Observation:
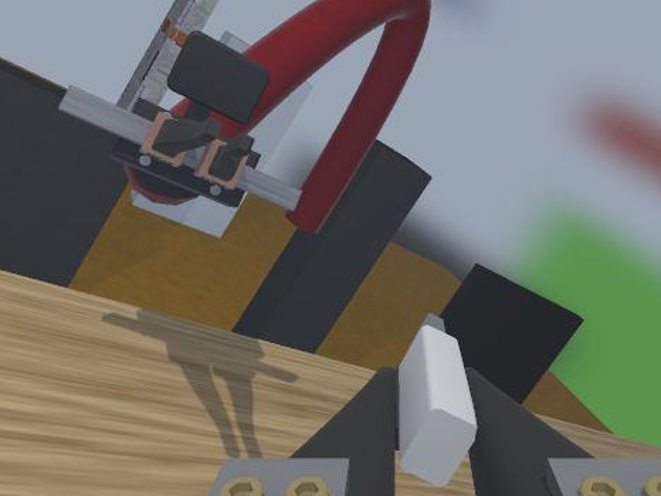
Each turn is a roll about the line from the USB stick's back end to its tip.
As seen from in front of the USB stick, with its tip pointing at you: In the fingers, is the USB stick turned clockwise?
No
